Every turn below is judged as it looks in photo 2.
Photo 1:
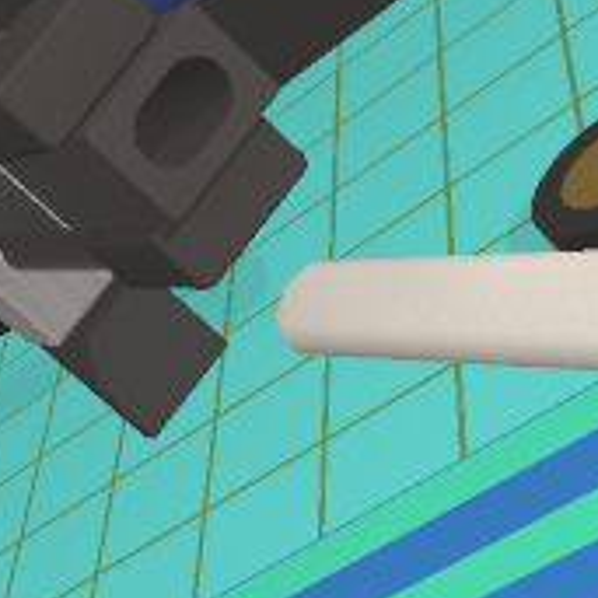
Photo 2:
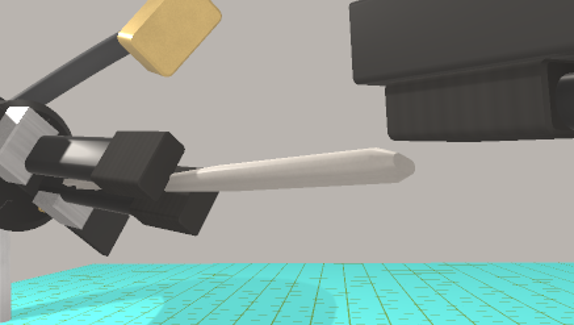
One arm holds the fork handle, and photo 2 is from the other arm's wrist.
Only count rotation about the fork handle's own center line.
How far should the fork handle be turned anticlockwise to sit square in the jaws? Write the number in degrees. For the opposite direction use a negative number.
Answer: -11.7
